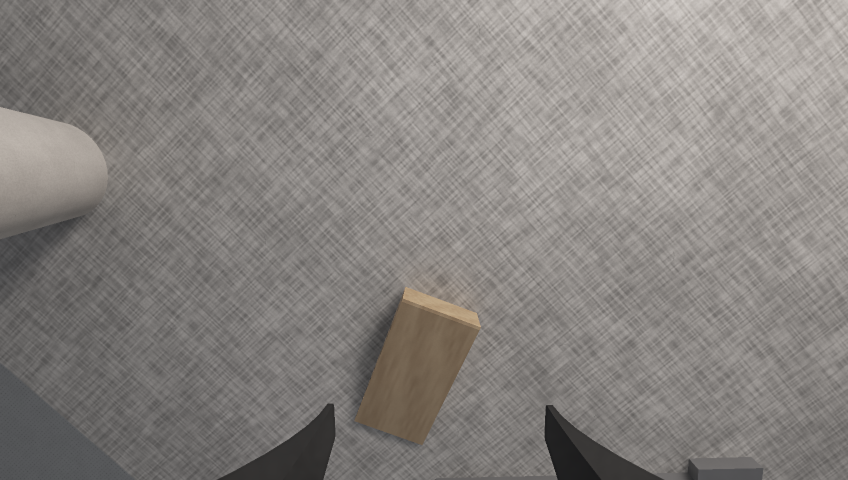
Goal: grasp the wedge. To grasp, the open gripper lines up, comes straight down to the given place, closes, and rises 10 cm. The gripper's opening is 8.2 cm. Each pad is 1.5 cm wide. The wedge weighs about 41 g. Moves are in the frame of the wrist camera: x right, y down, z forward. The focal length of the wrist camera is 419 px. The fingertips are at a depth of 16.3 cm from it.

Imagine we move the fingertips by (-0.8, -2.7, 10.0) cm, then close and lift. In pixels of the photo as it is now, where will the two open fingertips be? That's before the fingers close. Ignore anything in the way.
(355, 309) and (485, 309)

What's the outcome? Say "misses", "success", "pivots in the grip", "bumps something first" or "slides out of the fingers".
success
